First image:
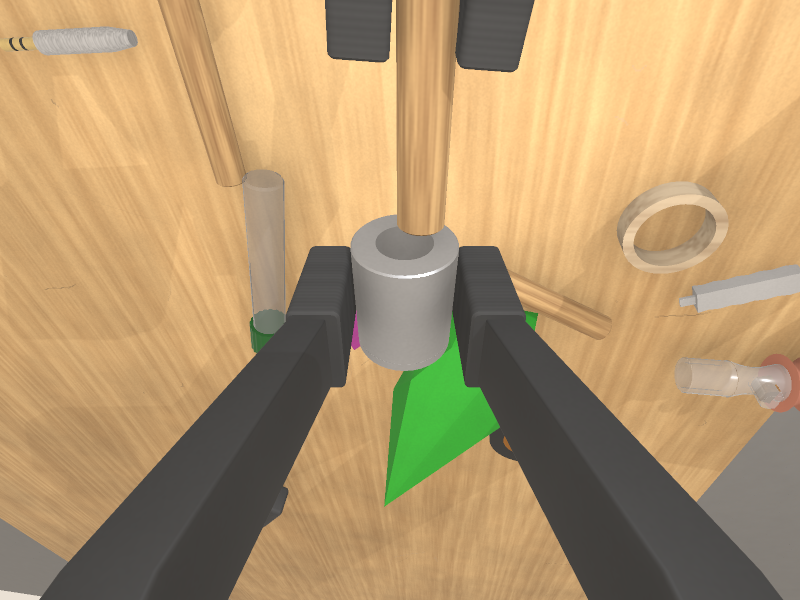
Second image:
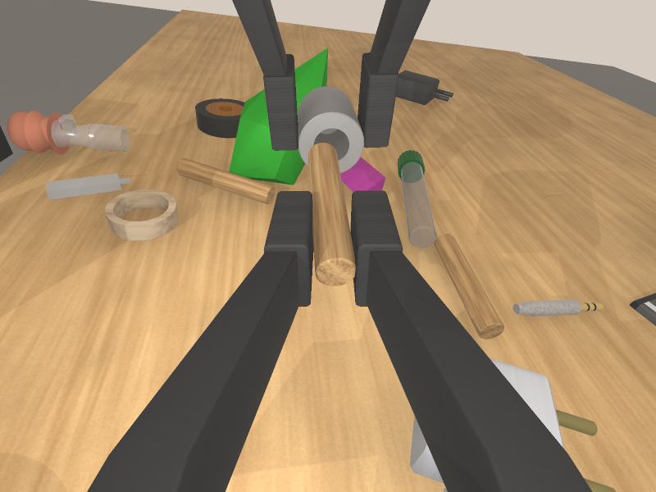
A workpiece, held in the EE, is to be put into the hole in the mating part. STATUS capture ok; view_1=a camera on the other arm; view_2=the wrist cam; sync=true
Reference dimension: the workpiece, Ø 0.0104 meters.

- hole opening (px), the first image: (404, 242)
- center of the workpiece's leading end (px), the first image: (420, 225)
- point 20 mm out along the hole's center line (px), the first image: (405, 155)
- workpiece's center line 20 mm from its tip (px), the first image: (423, 132)
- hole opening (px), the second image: (331, 145)
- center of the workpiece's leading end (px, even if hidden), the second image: (322, 155)
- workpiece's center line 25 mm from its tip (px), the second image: (327, 196)
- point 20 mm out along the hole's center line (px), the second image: (336, 172)
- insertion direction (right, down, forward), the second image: [-0.07, -0.63, 0.77]
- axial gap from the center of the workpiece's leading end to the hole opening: 0.30 cm
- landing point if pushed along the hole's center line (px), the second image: (322, 151)
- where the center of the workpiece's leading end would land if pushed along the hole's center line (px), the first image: (420, 236)
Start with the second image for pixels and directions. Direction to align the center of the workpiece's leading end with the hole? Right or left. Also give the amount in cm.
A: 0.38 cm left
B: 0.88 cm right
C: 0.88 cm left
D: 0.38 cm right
D
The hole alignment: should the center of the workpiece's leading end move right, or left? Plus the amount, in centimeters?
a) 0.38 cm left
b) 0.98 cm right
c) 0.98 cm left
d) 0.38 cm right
d
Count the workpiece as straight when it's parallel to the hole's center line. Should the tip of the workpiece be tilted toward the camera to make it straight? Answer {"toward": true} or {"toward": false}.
{"toward": false}
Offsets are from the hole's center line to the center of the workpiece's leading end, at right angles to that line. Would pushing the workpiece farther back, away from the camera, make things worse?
Yes
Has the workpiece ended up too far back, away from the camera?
Yes
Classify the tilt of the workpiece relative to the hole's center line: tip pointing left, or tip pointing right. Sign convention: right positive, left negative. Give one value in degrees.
1
